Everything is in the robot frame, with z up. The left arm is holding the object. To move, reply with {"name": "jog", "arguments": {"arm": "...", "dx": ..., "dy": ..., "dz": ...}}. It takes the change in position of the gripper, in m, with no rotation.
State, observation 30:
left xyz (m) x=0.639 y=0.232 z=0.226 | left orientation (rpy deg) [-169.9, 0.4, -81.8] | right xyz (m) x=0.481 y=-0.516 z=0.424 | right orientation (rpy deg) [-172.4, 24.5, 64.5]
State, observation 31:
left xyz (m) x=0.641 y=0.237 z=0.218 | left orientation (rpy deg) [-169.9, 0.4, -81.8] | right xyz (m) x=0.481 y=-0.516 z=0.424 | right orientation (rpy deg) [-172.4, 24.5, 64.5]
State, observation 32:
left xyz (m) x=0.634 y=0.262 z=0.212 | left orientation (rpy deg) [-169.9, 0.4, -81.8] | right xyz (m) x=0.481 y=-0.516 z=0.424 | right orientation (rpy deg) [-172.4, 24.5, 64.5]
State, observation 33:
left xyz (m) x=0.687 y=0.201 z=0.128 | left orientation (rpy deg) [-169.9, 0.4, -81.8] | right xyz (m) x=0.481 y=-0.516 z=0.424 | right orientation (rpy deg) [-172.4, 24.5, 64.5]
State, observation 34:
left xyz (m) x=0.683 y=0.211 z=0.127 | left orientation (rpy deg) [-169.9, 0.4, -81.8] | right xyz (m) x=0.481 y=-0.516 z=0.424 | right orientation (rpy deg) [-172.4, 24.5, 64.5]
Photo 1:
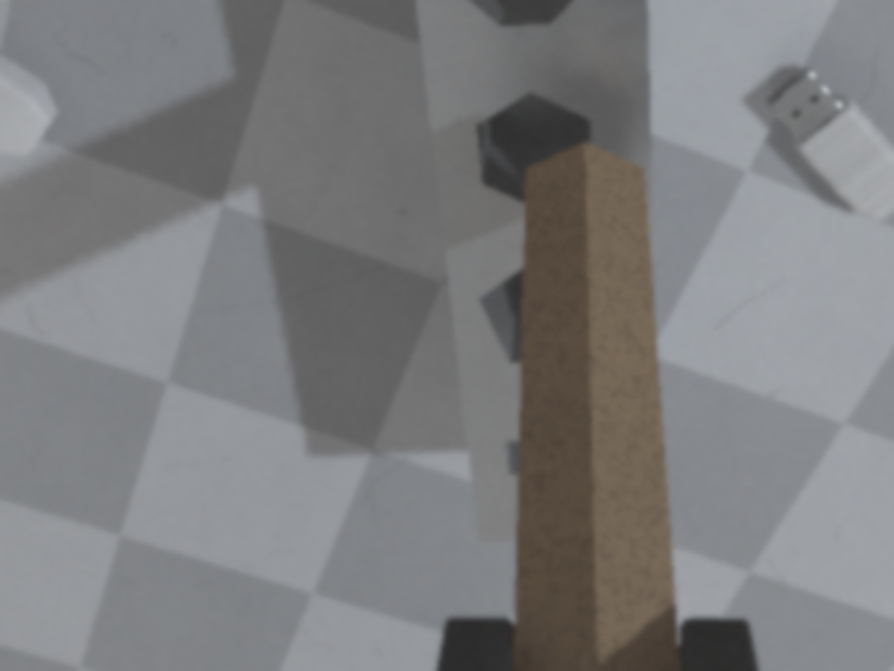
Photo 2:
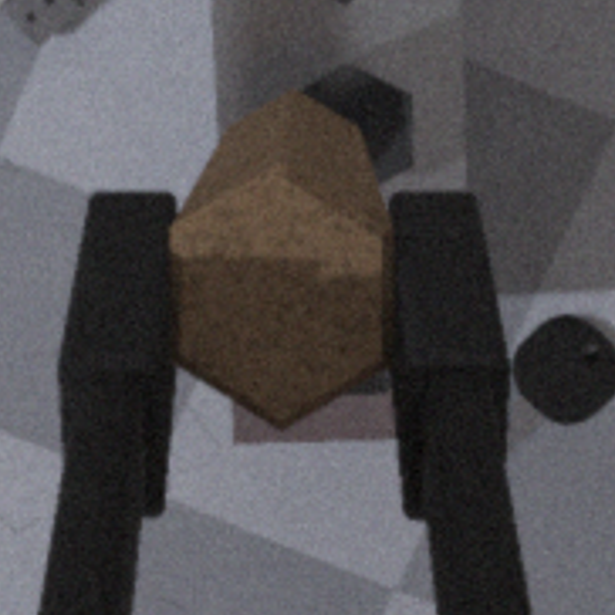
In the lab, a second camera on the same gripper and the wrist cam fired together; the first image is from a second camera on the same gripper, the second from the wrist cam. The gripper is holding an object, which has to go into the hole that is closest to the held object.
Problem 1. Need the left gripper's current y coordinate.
0.211 m
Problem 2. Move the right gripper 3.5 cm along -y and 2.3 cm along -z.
{"name": "jog", "arguments": {"arm": "right", "dx": 0.000, "dy": -0.035, "dz": -0.023}}
